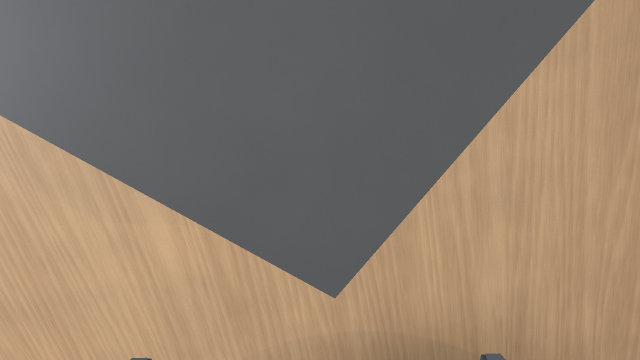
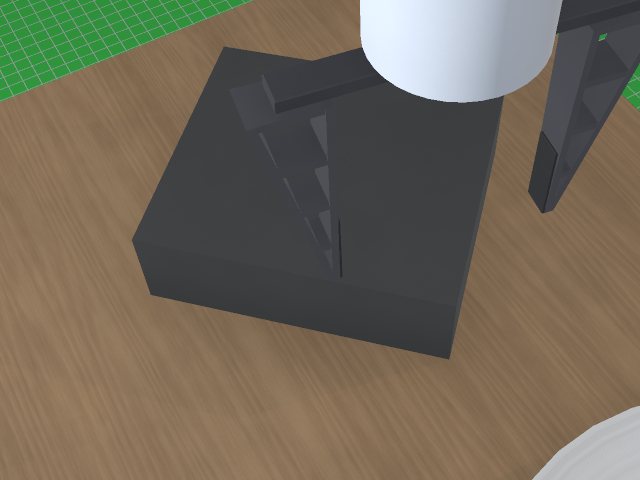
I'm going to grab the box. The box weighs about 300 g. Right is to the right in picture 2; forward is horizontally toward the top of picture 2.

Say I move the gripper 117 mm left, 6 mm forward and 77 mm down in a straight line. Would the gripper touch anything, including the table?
Yes.
